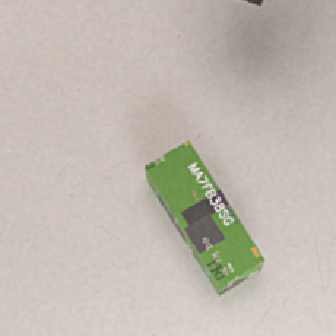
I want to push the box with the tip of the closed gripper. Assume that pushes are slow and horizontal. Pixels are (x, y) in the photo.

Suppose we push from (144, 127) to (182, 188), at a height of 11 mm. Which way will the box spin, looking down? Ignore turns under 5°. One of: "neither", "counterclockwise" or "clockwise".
neither
